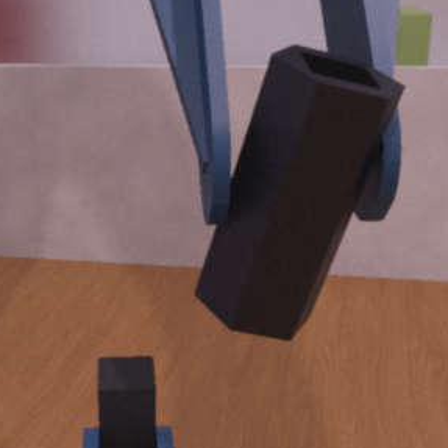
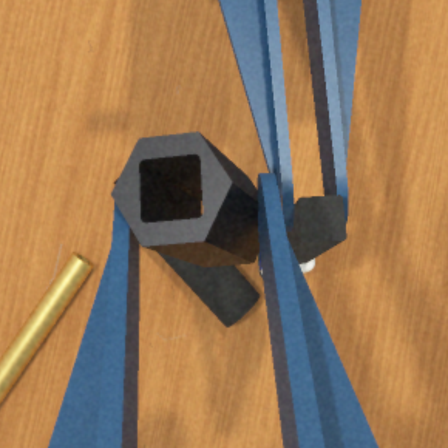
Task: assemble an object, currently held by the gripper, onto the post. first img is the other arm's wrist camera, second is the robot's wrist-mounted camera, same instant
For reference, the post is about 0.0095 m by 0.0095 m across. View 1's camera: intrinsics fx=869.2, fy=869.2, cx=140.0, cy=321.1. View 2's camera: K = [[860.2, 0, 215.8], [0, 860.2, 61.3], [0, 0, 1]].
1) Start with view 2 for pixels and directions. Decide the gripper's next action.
Tilt the object's rear end 14.2° right, pivoting on its leading end. Shift the object 20.3 mm right and 1.9 mm toward the top of the picture. Then push it straight on.
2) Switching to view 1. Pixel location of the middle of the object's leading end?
(252, 307)
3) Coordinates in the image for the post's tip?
(126, 372)
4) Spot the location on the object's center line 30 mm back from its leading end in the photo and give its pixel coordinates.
(316, 133)
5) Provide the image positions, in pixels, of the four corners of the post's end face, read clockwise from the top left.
(97, 357), (153, 355), (156, 388), (97, 390)
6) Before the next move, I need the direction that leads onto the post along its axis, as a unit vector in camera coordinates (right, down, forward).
[0.01, 0.85, 0.52]
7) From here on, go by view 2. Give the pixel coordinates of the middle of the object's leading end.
(226, 221)
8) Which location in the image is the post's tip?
(322, 218)
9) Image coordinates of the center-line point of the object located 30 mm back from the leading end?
(186, 197)
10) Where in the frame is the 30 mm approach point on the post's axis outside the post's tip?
(344, 198)
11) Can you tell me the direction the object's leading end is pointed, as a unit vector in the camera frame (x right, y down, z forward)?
[0.23, 0.30, 0.92]
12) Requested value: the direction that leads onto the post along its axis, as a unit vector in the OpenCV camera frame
[-0.01, 0.29, 0.96]
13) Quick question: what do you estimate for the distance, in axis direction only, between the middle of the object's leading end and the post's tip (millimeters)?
11.6 mm
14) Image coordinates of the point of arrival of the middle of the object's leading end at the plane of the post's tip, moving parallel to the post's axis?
(225, 227)
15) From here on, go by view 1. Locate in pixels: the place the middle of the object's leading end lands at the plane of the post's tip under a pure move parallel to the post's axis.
(248, 366)
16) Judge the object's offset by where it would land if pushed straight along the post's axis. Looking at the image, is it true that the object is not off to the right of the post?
No
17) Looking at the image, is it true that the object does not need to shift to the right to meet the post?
Yes
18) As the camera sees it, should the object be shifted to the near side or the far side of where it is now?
the near side
